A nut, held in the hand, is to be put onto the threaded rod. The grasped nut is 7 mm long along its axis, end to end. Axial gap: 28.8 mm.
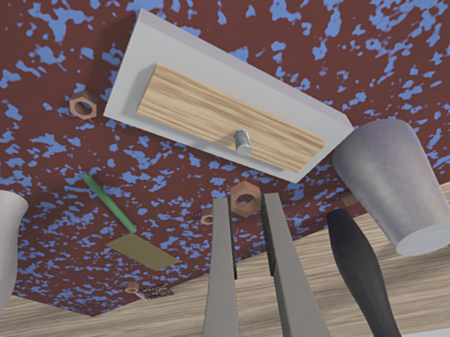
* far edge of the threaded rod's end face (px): (244, 155)
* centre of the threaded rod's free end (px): (243, 150)
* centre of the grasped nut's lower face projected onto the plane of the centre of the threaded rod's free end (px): (236, 150)

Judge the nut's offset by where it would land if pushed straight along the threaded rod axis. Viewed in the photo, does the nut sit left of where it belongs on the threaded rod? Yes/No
Yes

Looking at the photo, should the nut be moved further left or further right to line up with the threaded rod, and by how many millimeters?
Further right, 3.6 mm
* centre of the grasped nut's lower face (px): (244, 195)
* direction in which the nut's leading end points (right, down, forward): [-0.06, -0.42, 0.91]

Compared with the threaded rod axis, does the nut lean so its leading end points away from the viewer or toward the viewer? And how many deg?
away, 22°
